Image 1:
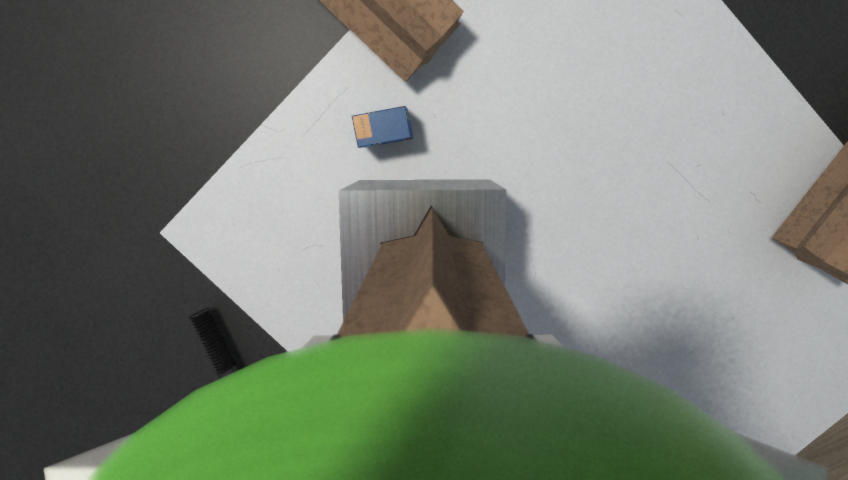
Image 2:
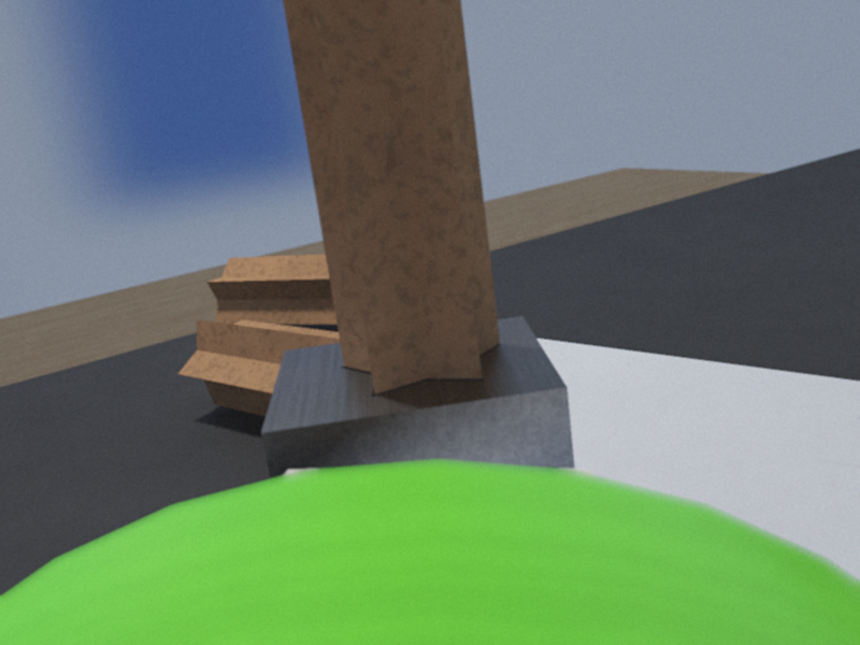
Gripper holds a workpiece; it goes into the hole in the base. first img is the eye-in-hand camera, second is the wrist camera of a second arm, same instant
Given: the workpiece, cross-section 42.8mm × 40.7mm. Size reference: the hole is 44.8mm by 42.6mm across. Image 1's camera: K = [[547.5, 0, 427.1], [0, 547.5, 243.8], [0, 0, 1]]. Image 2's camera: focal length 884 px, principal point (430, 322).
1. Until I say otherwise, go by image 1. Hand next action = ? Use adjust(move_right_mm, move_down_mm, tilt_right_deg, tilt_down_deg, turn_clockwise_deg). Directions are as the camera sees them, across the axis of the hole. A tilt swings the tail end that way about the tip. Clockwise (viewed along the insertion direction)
adjust(-0.3, 0.3, 0, 0, 0)
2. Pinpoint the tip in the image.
(432, 258)
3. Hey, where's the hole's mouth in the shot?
(431, 259)
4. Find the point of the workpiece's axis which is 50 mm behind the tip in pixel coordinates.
(432, 288)
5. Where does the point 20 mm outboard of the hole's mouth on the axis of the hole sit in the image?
(431, 269)
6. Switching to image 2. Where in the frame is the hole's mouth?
(422, 363)
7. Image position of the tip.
(423, 362)
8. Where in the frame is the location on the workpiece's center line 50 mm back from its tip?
(397, 173)
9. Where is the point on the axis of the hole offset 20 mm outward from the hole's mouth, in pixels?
(412, 291)
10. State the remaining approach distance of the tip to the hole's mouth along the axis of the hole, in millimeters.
0.2 mm
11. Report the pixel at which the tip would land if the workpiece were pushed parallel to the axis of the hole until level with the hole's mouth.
(424, 363)
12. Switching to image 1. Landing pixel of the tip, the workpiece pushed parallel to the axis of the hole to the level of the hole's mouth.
(432, 258)
